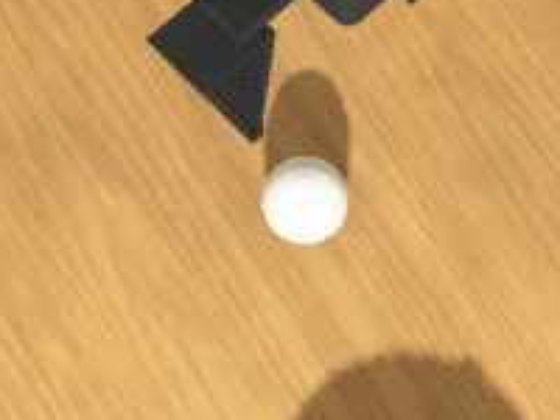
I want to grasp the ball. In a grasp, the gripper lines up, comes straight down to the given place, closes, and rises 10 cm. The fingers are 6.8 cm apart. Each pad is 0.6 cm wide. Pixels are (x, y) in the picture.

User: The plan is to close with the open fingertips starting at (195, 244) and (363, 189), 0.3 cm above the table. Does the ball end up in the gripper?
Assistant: Yes
